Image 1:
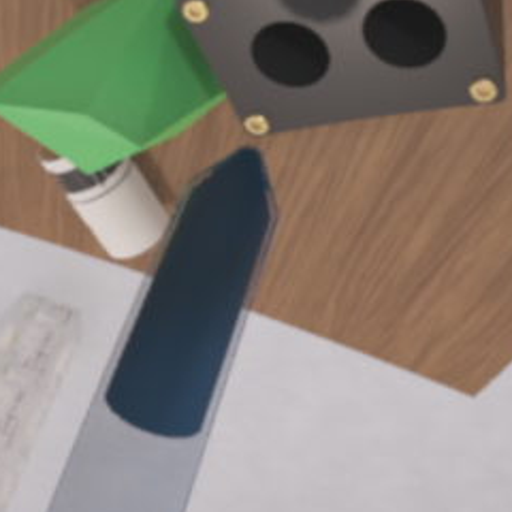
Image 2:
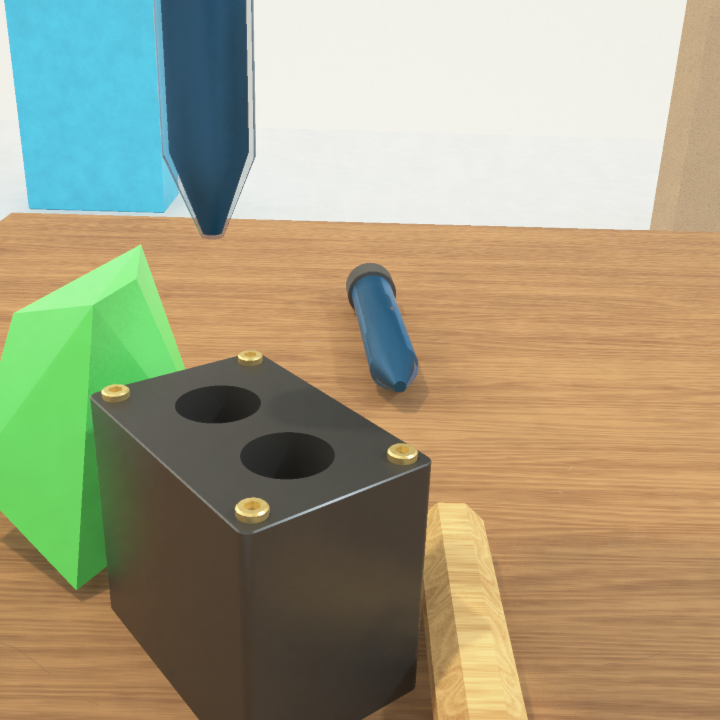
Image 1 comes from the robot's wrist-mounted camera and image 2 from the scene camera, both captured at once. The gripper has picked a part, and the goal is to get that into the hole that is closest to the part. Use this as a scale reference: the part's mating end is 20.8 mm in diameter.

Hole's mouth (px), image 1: (290, 55)
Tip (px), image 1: (251, 152)
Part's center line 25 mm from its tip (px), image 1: (221, 229)
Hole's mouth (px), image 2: (218, 403)
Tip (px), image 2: (212, 236)
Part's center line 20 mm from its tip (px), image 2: (209, 149)
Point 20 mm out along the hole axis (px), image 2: (215, 329)
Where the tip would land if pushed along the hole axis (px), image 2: (218, 403)
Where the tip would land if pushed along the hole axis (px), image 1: (290, 54)
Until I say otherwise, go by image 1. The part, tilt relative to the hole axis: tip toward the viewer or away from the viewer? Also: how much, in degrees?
0.0°
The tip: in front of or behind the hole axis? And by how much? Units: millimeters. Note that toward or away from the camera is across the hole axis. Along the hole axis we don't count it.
0.1 mm in front
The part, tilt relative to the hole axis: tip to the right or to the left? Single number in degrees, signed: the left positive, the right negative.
0.2
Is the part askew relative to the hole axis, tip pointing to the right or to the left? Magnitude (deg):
0.2° left
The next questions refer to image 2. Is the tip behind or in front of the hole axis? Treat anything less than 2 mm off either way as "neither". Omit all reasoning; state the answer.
neither
